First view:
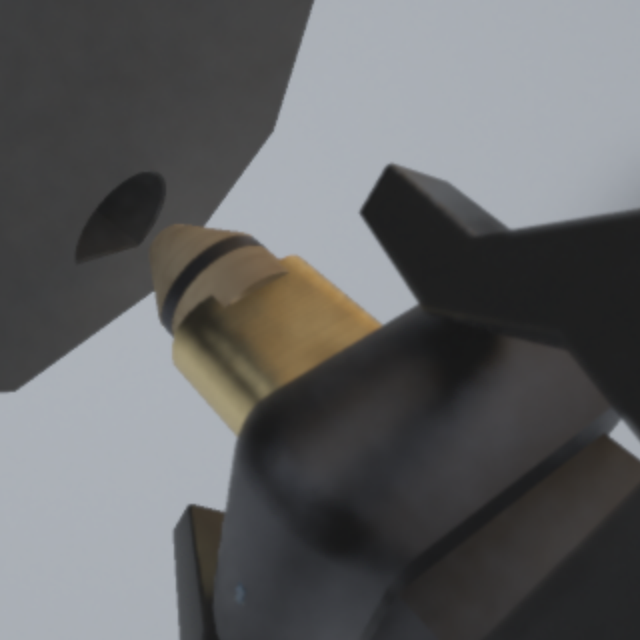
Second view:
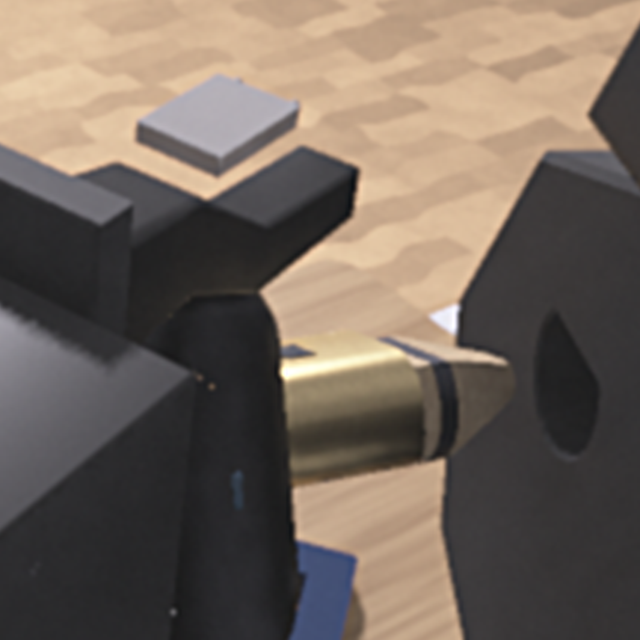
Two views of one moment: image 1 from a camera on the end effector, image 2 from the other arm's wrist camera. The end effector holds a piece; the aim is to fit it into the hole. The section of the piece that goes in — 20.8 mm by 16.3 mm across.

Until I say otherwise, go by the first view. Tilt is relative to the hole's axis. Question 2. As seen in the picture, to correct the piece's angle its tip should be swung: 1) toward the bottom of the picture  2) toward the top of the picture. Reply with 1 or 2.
1
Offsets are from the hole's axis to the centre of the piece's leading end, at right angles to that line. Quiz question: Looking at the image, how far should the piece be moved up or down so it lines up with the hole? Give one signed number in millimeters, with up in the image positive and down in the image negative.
-2.5 mm
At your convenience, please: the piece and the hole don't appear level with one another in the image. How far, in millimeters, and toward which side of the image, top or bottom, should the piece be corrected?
Toward the bottom, 2.5 mm
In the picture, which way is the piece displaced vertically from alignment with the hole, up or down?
Up
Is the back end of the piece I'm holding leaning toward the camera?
Yes.
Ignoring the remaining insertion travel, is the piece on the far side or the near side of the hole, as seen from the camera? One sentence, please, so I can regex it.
It is on the far side.
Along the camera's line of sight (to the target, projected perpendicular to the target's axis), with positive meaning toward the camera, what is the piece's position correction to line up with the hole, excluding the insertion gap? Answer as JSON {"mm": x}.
{"mm": 1.8}
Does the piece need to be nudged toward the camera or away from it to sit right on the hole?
Toward it
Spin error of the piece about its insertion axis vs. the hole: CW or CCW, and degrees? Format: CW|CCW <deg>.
CCW 26
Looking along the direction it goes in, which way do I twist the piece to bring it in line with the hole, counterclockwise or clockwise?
Twist it 26° clockwise.
